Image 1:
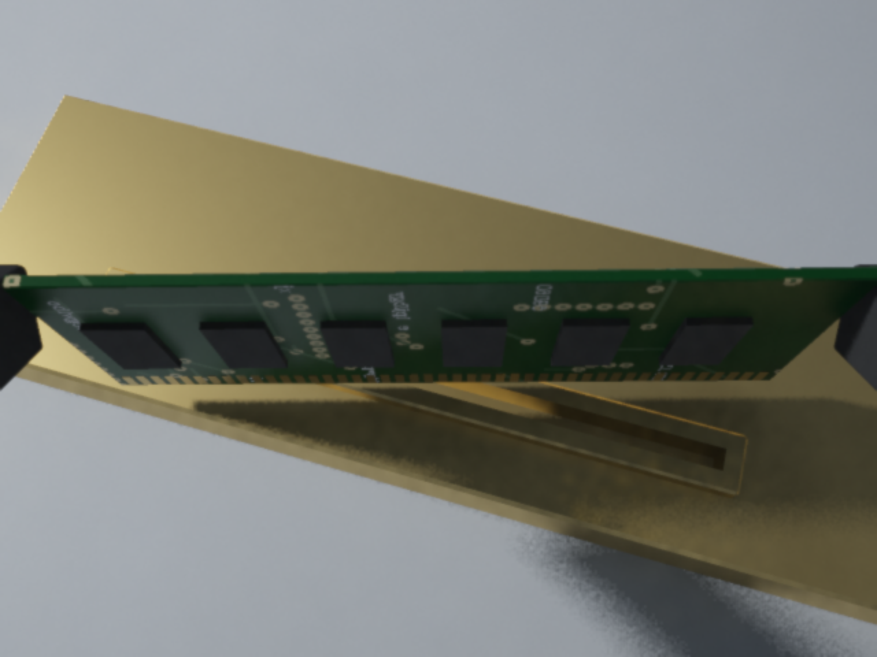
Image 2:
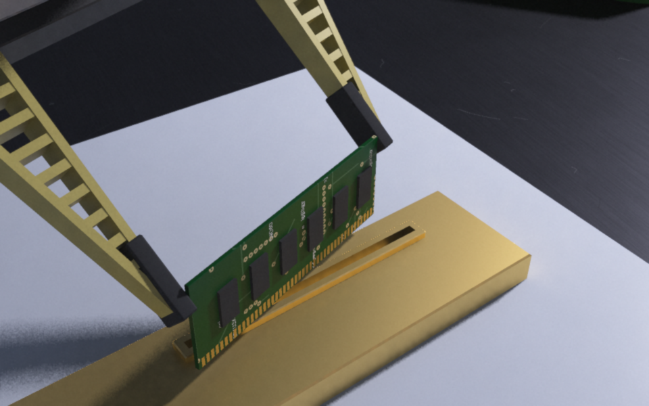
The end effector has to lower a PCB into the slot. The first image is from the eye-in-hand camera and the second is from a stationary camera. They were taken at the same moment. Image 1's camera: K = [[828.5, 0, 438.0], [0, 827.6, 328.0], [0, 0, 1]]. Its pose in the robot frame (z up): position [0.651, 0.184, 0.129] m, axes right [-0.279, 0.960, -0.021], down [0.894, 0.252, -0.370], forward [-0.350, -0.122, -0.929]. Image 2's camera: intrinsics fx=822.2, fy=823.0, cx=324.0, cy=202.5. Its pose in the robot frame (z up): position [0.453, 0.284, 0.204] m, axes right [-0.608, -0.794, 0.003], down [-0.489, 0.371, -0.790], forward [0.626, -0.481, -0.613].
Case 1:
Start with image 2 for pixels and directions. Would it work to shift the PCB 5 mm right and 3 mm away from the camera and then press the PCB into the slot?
Not yet. Twist the PCB 16° clockwise, as seen from its top. Then make that move, and slide it straight in.
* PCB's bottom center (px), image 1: [442, 377]
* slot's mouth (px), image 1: [404, 373]
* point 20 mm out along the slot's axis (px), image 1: [395, 321]
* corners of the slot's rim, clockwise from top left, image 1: [122, 286], [721, 447], [717, 469], [113, 305]
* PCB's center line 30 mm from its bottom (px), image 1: [437, 291]
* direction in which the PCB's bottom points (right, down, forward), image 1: [0.02, 0.37, 0.93]
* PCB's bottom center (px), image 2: [294, 282]
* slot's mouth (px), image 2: [308, 281]
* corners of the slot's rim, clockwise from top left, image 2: [185, 341], [407, 226], [414, 230], [191, 347]
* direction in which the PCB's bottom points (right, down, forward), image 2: [0.00, 0.79, 0.61]
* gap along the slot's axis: 3 mm
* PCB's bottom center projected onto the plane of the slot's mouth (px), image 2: [294, 289]
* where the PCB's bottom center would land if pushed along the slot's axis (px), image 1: [443, 384]
